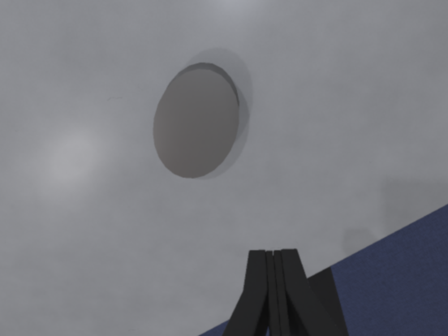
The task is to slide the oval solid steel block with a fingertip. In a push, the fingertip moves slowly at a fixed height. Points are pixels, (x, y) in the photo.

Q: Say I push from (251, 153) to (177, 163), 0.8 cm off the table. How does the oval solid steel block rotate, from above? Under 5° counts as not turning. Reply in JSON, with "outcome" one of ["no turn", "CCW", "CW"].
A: {"outcome": "CW"}
